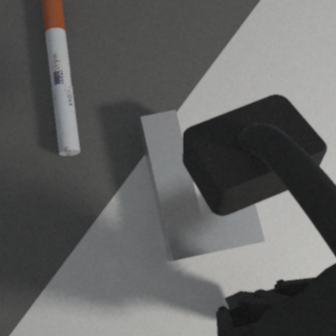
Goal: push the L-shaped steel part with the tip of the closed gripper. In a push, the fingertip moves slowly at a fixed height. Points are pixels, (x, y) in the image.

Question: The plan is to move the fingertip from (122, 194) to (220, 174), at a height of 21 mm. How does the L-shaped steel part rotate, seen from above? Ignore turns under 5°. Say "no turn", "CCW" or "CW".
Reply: CW
